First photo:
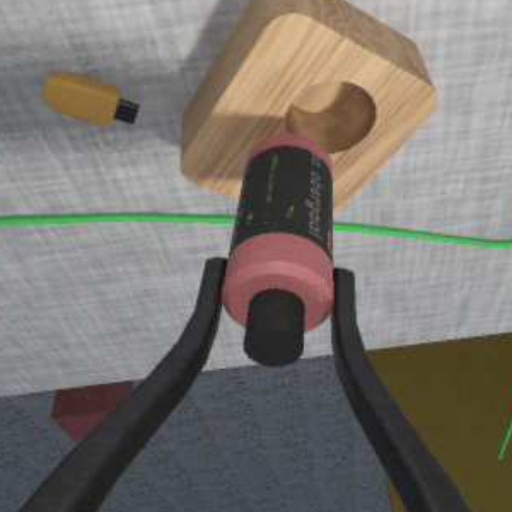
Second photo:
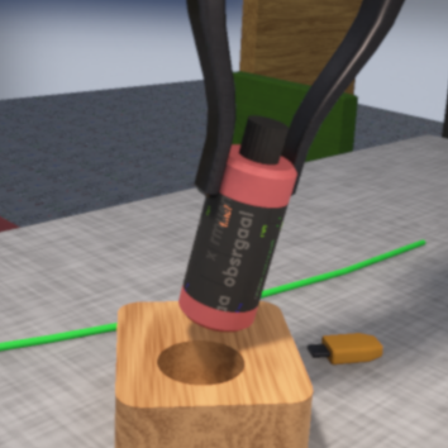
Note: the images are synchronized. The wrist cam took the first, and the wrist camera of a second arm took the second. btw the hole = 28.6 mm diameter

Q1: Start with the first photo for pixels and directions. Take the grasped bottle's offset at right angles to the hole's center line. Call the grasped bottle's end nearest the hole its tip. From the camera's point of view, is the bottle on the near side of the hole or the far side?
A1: The far side.
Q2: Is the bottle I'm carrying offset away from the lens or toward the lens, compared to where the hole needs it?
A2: It's offset away from the lens.
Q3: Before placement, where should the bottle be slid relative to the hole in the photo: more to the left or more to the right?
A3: It should be slid more to the right.
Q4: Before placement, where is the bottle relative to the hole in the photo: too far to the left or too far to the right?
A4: It's too far to the left.
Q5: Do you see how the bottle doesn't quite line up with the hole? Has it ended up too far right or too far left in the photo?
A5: It's ended up too far left.
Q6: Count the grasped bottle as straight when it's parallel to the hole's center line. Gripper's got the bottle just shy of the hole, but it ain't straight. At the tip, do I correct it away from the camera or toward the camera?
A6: Toward
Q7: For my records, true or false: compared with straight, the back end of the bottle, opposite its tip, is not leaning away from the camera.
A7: True
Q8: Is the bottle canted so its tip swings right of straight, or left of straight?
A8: Right
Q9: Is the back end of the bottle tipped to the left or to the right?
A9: left
